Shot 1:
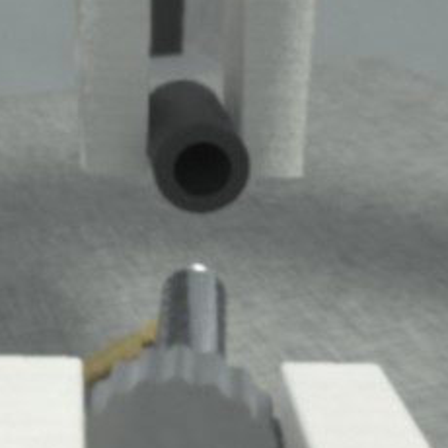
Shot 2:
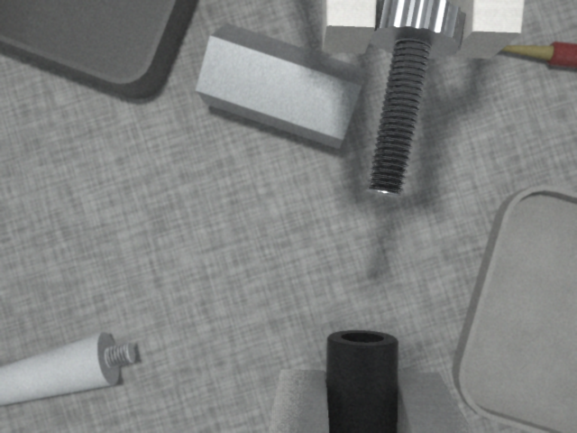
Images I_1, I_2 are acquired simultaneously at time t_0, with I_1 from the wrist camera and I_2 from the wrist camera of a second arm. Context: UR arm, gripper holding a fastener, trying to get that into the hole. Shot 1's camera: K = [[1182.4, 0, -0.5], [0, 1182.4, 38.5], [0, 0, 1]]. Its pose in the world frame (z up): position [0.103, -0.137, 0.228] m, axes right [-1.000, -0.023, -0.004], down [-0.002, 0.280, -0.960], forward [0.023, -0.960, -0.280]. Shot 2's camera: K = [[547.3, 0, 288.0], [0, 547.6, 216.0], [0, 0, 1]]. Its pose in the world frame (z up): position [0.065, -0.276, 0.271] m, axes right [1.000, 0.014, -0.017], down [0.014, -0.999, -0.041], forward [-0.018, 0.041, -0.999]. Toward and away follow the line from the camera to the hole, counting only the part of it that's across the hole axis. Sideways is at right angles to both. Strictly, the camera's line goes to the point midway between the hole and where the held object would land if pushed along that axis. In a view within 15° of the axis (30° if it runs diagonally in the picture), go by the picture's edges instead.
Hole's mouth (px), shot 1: (202, 169)
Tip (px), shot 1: (194, 293)
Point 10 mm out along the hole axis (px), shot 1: (212, 194)
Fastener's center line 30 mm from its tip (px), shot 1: (183, 425)
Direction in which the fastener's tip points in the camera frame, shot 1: [0.19, -0.23, 0.95]
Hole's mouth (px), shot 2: (362, 337)
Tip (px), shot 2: (384, 194)
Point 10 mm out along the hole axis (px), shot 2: (363, 286)
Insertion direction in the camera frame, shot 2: [-0.01, 1.00, 0.01]
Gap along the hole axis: 28.4 mm
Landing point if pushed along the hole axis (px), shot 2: (382, 331)
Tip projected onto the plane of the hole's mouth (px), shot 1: (167, 207)
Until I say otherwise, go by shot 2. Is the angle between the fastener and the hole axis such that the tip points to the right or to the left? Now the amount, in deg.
Left, 10°
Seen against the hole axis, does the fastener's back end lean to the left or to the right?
Right
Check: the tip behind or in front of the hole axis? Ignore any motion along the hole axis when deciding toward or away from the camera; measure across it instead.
Behind
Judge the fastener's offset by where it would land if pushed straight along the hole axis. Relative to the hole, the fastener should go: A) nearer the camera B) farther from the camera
A
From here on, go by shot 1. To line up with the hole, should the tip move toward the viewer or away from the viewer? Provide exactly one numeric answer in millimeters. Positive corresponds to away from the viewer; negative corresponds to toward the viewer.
-3.8
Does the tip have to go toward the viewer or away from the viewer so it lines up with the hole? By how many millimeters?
Toward, 3.8 mm
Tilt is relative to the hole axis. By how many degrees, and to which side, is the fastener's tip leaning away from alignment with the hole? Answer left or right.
9 degrees, right
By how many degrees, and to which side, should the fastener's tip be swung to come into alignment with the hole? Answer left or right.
9 degrees, left
